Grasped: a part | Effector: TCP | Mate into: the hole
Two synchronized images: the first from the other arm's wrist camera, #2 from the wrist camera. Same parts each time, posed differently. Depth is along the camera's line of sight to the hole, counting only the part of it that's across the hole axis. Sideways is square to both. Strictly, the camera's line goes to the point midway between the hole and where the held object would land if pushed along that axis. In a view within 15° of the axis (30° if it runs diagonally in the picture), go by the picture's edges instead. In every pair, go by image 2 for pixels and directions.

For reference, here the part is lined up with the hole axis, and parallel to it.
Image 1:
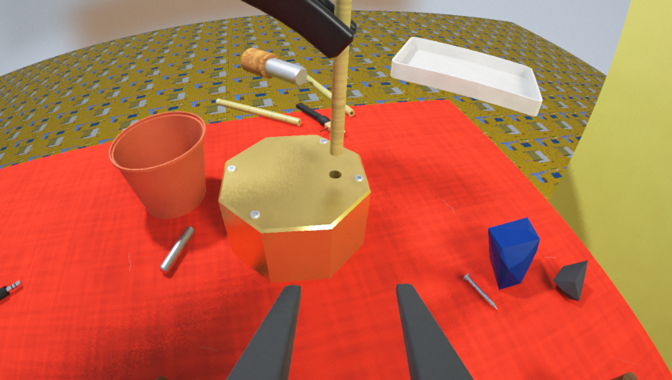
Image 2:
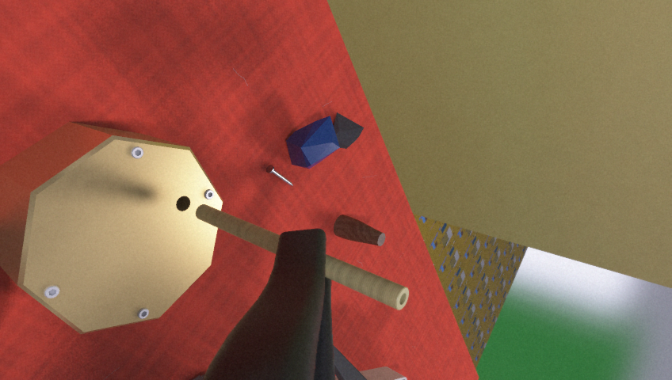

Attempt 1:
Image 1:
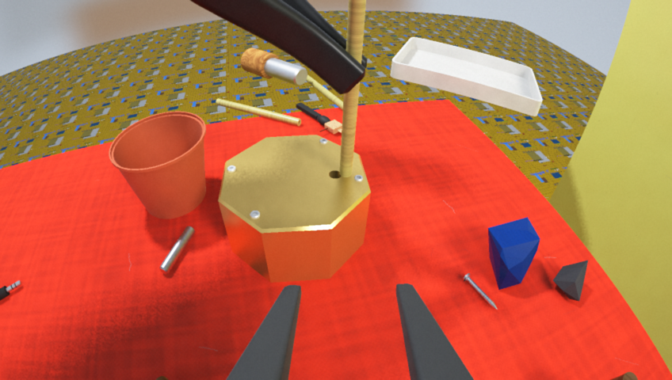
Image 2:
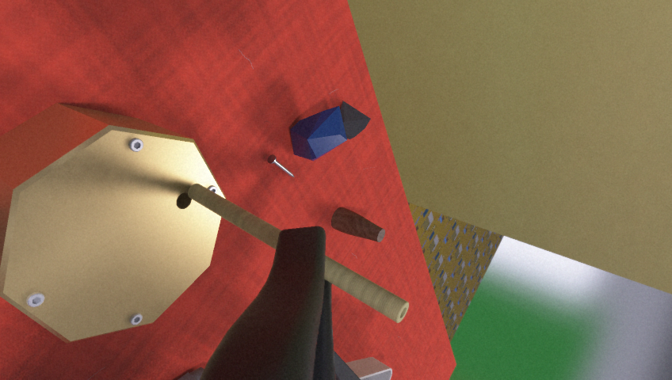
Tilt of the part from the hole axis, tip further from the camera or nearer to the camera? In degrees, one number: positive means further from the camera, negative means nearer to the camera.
-4
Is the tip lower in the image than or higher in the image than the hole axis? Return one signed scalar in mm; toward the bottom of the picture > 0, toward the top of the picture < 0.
-5.5
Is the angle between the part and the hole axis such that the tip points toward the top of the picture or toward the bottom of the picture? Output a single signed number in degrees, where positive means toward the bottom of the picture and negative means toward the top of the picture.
-3
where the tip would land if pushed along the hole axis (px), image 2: (194, 190)

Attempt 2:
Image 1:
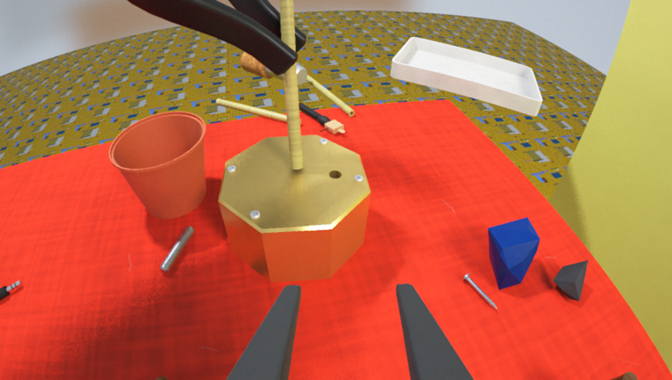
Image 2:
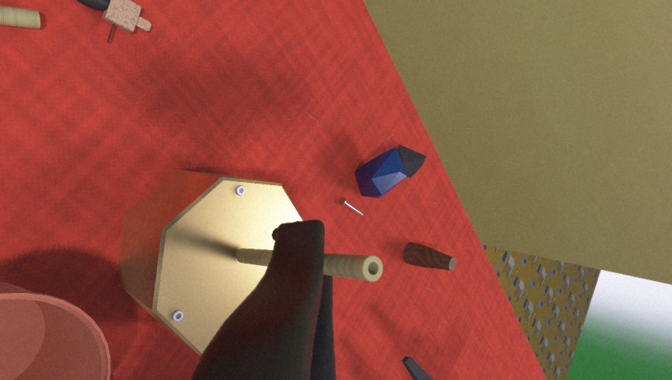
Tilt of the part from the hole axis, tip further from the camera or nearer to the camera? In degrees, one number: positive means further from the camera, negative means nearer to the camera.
+16
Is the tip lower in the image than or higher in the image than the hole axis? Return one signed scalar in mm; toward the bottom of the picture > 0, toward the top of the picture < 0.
+14.8
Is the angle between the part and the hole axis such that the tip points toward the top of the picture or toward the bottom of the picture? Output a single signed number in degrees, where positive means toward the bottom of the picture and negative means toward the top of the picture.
+7
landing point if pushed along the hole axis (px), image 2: (241, 255)

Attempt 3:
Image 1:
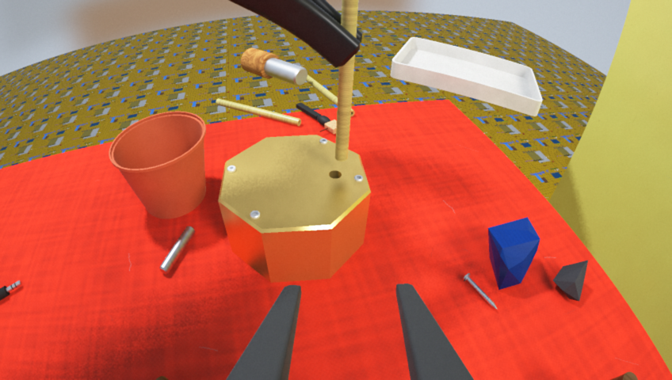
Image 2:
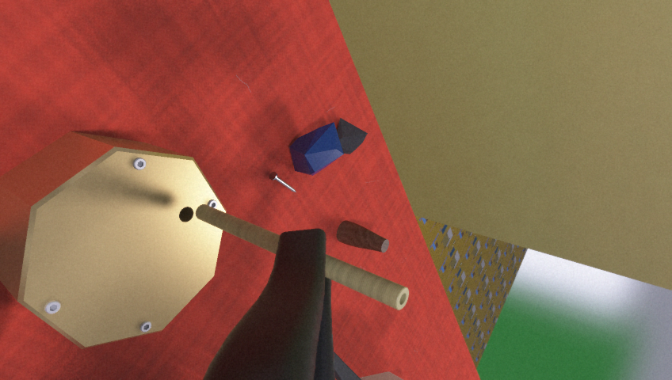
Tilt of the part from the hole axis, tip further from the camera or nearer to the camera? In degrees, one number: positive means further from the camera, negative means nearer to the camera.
0
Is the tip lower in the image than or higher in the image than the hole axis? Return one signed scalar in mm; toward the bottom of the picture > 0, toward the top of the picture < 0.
-3.8
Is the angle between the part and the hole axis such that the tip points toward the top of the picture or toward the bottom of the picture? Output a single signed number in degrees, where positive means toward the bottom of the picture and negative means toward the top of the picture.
0
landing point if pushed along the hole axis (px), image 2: (189, 206)
